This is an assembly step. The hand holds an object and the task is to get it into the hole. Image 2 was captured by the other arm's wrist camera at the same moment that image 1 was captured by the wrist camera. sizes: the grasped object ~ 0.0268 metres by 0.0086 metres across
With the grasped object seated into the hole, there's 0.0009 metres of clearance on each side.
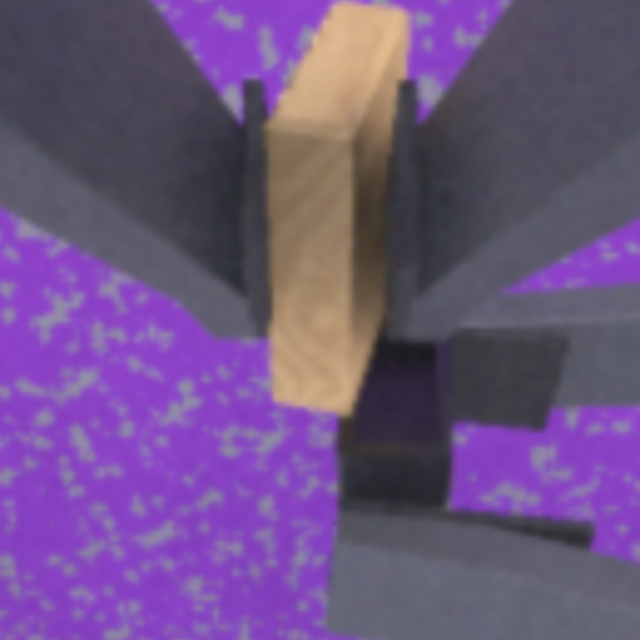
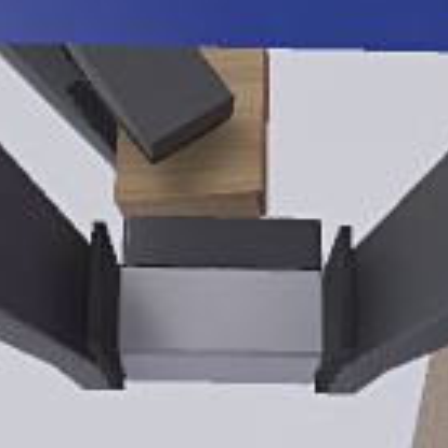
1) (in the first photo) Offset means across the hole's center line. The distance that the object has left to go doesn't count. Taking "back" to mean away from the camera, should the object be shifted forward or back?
back

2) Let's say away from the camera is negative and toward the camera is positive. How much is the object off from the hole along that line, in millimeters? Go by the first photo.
+5.5 mm

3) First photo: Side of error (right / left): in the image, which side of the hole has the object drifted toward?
Left

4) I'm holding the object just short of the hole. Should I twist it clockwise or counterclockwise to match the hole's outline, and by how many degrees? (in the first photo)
Counterclockwise, 11.1 degrees.

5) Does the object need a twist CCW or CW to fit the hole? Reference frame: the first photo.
It needs an 11.1° twist CCW.

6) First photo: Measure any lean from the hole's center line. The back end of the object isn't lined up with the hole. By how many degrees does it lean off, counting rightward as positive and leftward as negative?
+2.0°

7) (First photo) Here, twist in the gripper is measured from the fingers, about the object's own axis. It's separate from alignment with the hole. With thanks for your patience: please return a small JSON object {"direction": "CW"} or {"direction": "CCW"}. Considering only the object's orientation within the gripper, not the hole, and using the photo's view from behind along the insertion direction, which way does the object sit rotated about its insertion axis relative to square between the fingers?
{"direction": "CW"}

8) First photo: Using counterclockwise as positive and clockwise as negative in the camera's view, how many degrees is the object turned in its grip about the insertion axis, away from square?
-14.1°

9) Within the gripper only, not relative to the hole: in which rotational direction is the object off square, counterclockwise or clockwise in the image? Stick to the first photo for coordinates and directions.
Clockwise
